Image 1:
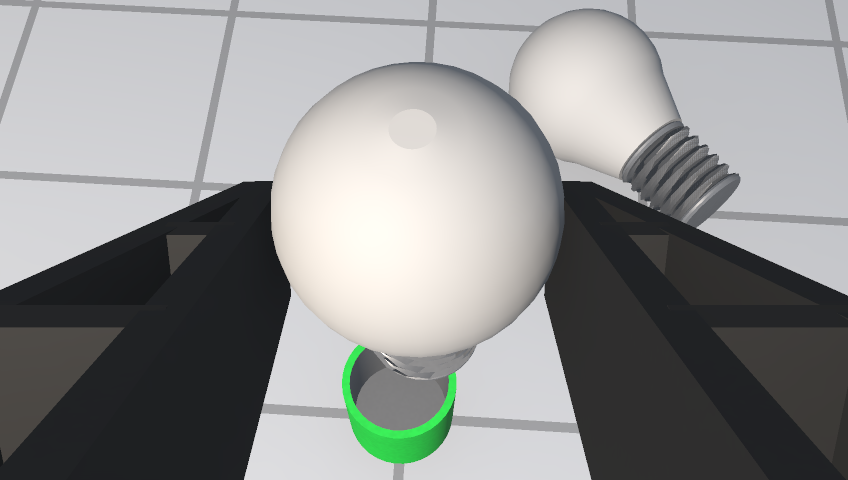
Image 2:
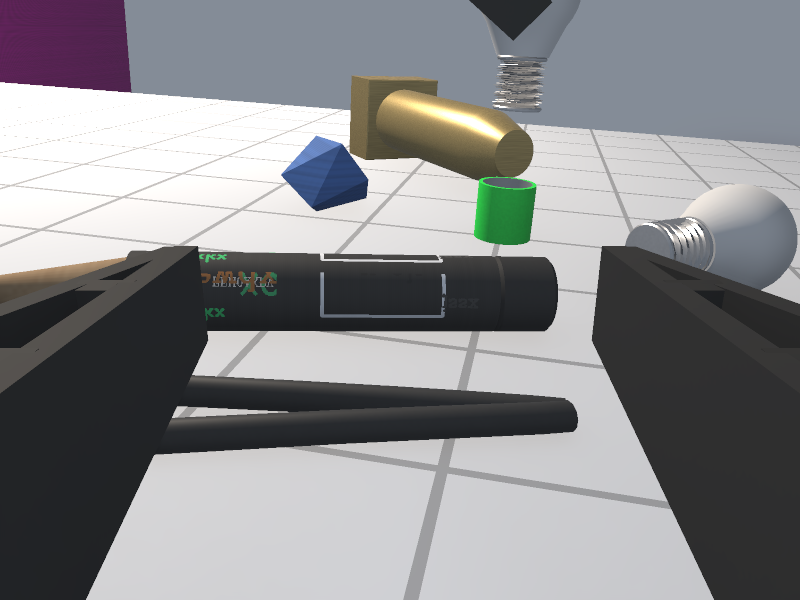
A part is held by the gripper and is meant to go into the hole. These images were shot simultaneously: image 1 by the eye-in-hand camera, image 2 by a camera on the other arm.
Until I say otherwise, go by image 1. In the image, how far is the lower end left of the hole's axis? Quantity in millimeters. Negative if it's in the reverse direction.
-4
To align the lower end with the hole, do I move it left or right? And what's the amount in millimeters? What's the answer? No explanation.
Left, 4 mm
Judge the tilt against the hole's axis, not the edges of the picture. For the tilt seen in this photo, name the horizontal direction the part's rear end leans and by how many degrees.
Left, 2°
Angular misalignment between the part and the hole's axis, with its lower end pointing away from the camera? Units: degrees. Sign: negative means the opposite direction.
0
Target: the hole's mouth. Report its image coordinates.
(399, 381)
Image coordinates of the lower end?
(424, 329)
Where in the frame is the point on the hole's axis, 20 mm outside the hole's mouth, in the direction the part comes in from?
(396, 342)
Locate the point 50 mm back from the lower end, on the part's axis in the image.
(413, 145)
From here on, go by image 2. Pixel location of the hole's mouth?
(507, 182)
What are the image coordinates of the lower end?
(516, 110)
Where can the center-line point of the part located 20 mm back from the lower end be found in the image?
(523, 46)
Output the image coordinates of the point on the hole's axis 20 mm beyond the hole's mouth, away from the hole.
(514, 124)
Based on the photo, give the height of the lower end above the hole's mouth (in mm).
25 mm
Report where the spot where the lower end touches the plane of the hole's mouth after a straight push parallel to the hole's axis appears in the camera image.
(508, 185)
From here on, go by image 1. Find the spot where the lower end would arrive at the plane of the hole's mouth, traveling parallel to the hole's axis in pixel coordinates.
(423, 381)
